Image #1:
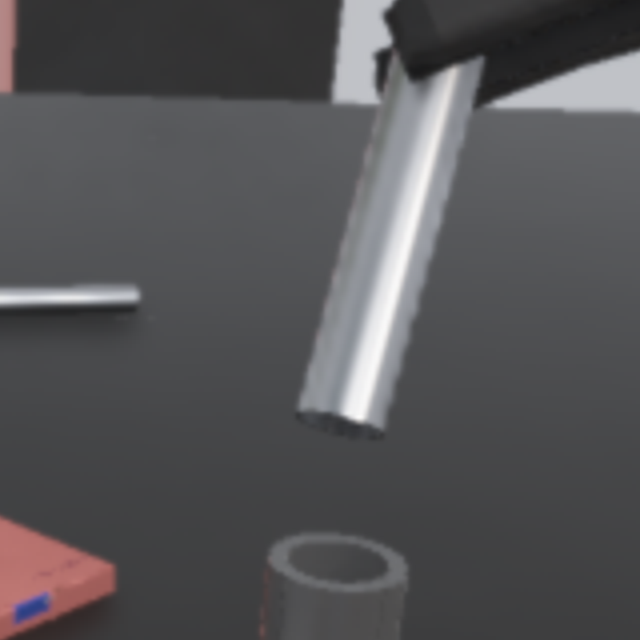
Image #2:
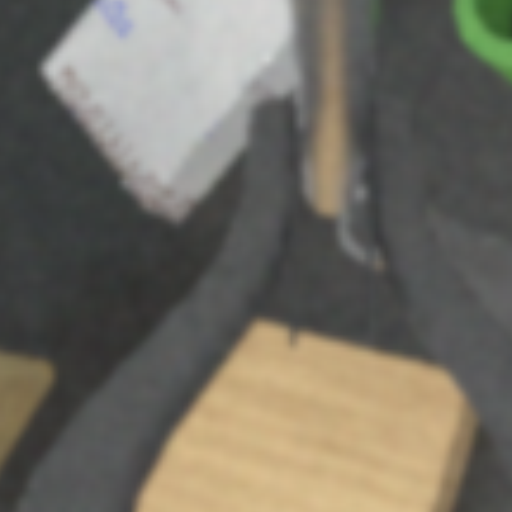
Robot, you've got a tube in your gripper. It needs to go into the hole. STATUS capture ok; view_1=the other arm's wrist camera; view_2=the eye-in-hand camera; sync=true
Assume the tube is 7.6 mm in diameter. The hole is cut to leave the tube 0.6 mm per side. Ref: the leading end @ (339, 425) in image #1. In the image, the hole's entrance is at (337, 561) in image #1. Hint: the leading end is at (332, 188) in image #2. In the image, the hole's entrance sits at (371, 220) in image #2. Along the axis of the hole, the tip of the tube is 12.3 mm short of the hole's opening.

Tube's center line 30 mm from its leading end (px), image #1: (427, 98)
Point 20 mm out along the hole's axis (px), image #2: (297, 182)
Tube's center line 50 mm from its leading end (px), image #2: (332, 106)
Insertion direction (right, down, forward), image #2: [0.54, 0.36, 0.76]
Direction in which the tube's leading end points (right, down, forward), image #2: [0.00, 0.27, 0.96]
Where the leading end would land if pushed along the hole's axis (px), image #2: (377, 211)
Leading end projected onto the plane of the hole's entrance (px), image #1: (323, 555)

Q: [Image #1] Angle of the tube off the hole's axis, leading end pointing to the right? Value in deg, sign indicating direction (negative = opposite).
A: -7.6

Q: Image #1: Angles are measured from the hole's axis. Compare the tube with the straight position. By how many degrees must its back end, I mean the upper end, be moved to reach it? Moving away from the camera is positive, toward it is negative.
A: -33.0°

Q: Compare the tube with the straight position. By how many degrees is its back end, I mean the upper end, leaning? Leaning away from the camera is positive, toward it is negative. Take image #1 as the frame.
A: +33.0°
